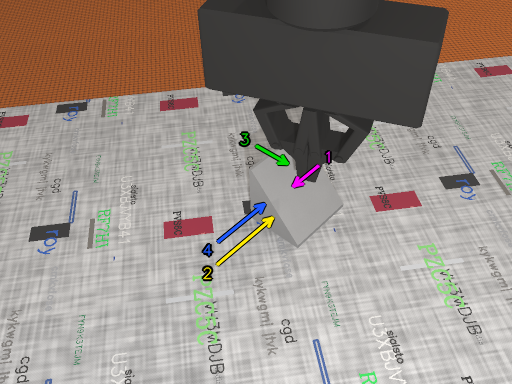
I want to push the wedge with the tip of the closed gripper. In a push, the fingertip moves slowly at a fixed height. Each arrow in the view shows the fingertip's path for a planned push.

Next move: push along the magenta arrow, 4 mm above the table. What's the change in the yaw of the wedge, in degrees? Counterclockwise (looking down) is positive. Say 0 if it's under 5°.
24

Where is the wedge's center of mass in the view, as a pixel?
(291, 191)
